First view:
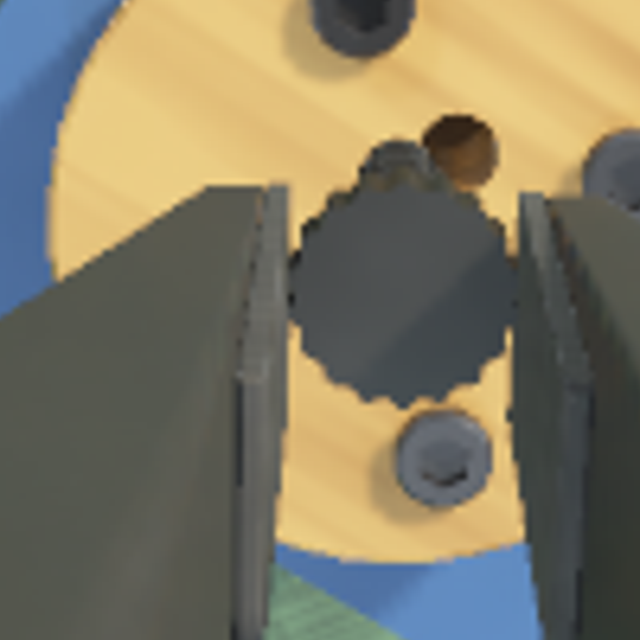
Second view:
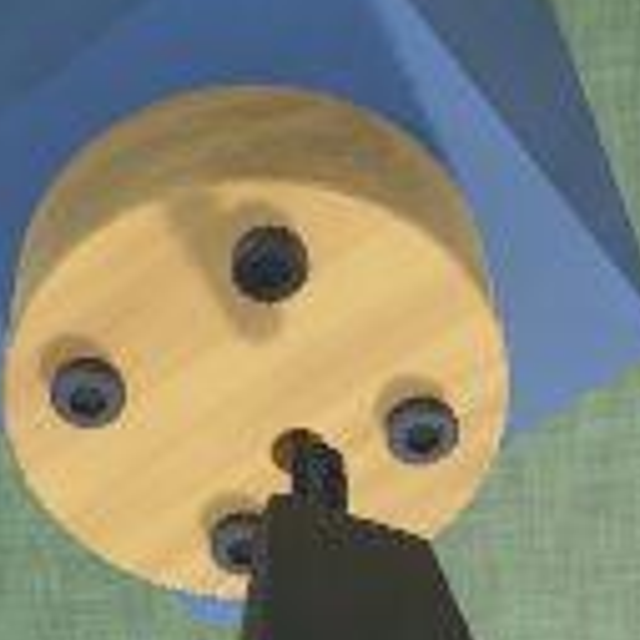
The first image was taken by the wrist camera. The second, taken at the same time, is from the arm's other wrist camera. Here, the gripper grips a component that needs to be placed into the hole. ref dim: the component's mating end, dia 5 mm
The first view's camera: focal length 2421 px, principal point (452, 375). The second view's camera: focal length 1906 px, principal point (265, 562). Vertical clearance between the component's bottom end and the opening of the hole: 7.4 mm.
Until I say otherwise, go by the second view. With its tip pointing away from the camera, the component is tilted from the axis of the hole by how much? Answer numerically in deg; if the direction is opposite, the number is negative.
1.4
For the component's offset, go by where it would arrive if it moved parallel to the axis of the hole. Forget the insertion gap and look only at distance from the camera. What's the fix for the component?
Move it away from the camera.
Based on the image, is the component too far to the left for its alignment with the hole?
No
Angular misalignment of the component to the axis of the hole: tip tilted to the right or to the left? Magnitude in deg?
1.3° right
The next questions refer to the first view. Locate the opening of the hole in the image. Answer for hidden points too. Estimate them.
(458, 154)
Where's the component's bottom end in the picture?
(398, 176)
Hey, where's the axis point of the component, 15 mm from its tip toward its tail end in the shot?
(401, 241)
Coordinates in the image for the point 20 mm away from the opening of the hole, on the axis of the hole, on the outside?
(475, 225)
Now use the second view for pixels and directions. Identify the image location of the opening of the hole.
(298, 451)
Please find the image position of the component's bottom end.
(318, 465)
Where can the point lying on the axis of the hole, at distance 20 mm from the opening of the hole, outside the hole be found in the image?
(307, 589)
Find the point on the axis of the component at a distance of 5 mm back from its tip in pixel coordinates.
(319, 498)
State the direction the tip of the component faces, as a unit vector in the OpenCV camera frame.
[0.00, -0.61, 0.79]
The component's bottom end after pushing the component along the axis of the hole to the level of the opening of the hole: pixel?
(314, 417)
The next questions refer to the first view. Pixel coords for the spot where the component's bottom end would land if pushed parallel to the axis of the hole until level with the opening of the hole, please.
(395, 152)
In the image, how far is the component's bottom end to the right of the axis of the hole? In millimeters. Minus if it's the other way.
-4.0
